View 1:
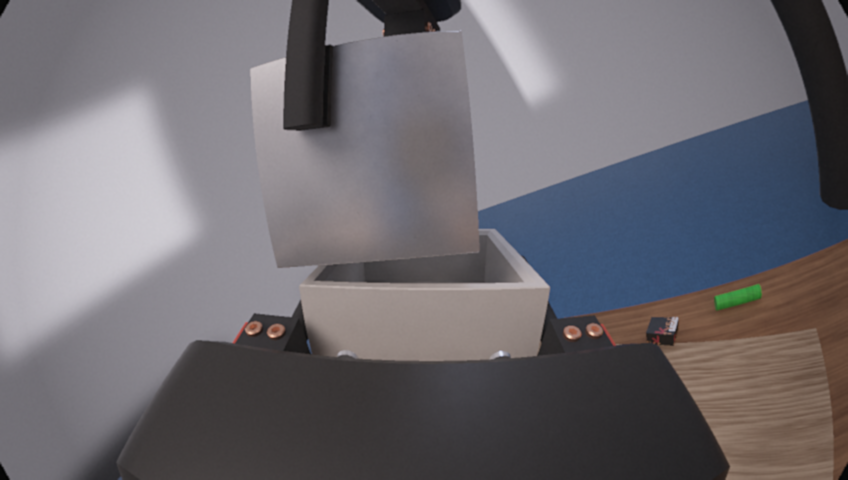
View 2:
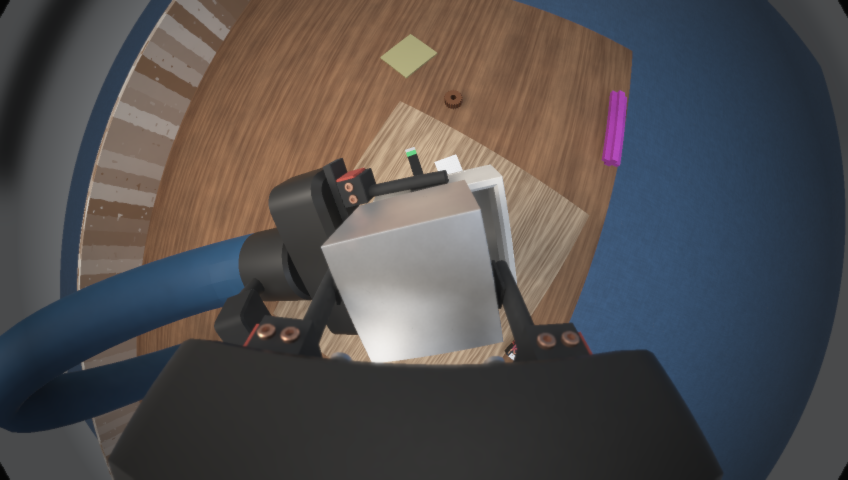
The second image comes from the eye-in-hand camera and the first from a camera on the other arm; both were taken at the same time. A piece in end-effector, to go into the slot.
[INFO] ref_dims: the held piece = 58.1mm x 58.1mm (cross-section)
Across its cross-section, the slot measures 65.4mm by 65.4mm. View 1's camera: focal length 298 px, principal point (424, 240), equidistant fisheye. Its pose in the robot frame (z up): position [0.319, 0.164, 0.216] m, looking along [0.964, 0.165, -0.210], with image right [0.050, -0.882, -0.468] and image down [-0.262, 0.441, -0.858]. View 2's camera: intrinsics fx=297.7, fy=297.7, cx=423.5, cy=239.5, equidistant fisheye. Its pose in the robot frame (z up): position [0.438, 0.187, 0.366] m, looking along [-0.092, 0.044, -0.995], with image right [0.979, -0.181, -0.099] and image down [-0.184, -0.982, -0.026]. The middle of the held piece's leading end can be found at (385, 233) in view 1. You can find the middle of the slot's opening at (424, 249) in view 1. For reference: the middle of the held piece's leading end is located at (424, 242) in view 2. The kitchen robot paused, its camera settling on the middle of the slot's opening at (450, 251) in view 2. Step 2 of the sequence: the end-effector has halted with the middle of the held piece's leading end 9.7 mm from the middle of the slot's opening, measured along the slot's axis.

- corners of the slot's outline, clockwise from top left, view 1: (362, 230), (487, 231), (527, 279), (321, 278)
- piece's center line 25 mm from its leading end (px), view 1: (376, 164)
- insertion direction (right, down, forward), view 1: [0.00, 0.96, 0.26]
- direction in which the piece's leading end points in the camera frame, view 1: [0.09, 0.96, 0.28]
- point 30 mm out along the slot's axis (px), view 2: (454, 279)
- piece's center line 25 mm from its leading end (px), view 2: (422, 261)
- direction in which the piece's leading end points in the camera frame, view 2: [0.04, -0.36, 0.93]
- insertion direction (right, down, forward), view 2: [0.00, -0.44, 0.90]
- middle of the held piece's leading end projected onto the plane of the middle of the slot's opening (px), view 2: (424, 234)
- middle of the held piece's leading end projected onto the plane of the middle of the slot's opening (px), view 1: (385, 258)
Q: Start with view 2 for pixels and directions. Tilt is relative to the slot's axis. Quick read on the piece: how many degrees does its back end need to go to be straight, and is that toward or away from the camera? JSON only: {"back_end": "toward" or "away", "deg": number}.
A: {"back_end": "away", "deg": 5}
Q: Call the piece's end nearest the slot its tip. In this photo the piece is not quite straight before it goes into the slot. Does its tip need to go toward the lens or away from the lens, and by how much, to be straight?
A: Toward the lens, 5°
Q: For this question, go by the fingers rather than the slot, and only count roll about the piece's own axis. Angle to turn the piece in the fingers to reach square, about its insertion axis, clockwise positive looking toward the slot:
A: +16°
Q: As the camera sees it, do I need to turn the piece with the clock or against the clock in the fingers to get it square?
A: with
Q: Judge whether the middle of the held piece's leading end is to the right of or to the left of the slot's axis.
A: left
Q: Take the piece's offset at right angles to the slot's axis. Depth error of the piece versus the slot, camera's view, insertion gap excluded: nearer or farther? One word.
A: nearer
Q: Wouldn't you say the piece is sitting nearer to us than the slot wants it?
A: Yes
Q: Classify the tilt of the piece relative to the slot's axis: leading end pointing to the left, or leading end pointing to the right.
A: right
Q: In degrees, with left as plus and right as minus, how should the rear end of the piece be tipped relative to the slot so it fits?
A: -2°
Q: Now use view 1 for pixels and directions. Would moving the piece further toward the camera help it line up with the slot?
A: No
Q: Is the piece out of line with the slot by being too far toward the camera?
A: Yes
